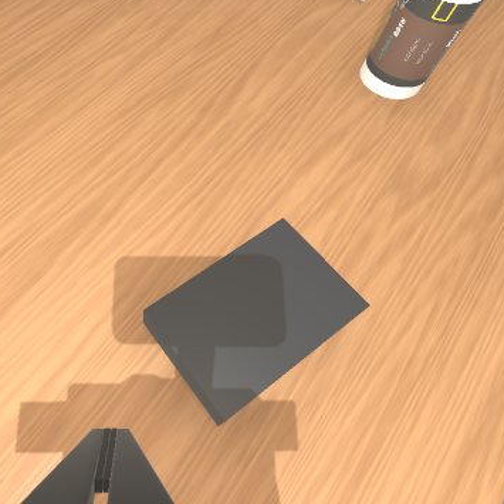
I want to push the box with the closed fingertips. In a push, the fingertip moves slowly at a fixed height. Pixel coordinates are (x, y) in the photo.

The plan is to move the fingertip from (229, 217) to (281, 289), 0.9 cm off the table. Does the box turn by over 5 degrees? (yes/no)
yes
